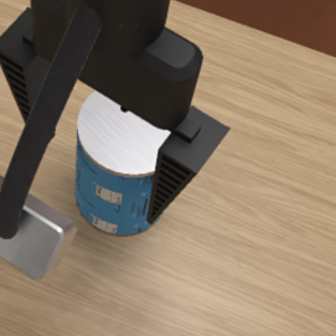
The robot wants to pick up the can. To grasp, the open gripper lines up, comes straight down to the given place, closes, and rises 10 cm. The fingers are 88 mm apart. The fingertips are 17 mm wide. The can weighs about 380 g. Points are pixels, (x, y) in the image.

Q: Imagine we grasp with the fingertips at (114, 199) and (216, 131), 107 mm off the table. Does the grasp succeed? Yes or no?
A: No
